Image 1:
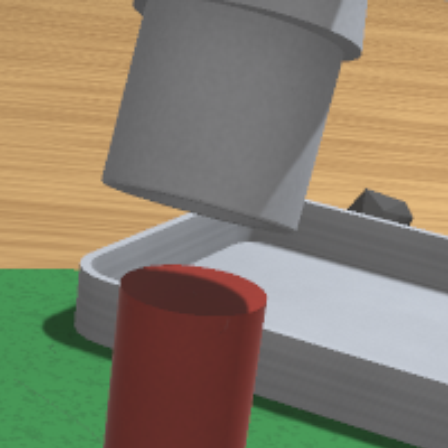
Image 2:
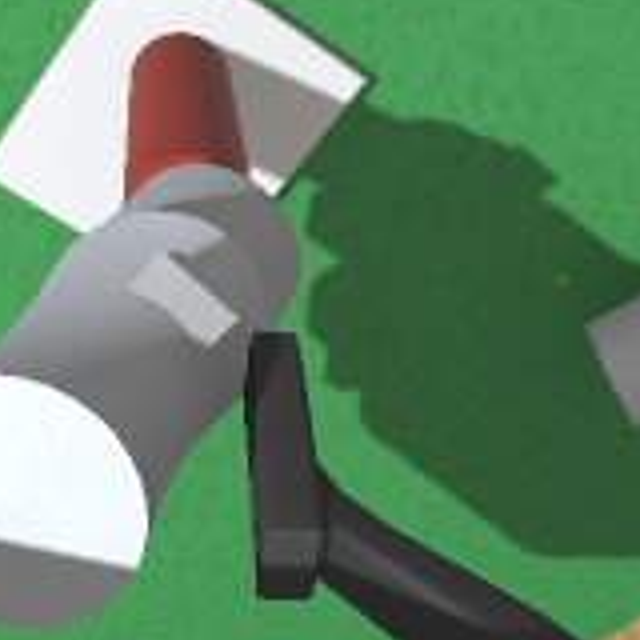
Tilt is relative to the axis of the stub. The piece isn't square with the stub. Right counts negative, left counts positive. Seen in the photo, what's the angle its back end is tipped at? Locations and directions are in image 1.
-8°
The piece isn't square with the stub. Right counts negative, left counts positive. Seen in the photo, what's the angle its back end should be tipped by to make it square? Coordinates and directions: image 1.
8°
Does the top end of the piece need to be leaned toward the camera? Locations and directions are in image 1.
Yes
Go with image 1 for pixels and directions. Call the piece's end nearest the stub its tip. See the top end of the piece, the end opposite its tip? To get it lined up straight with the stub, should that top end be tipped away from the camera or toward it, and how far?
Toward the camera, 20 degrees.
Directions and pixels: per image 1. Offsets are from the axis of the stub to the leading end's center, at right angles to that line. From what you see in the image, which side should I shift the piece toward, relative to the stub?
The right
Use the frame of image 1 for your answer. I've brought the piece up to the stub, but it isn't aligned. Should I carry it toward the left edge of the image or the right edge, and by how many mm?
The right edge, 0.7 mm
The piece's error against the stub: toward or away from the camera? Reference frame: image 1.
Toward
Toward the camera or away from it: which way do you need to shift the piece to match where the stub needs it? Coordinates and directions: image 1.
Away
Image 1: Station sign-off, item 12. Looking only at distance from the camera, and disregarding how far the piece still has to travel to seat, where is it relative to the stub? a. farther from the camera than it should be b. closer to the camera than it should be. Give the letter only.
b
